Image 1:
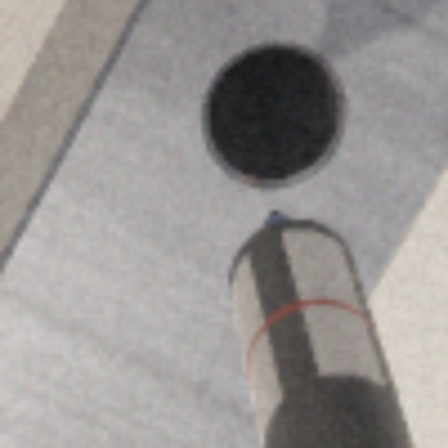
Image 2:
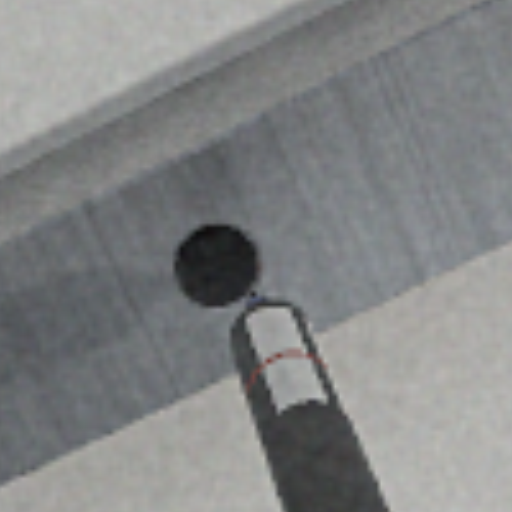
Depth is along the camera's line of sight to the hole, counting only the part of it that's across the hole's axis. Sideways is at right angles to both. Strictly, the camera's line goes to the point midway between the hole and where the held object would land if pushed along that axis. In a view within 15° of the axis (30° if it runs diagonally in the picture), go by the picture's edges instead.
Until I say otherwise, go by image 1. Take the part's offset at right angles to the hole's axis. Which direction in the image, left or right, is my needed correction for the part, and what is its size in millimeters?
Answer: Right, 2.0 mm

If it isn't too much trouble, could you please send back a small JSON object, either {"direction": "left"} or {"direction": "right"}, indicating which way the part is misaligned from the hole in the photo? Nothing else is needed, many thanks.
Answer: {"direction": "left"}

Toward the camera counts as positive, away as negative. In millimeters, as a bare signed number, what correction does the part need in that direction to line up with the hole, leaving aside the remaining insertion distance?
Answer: 1.7

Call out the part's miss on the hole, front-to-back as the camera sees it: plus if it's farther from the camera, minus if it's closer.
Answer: +1.7 mm
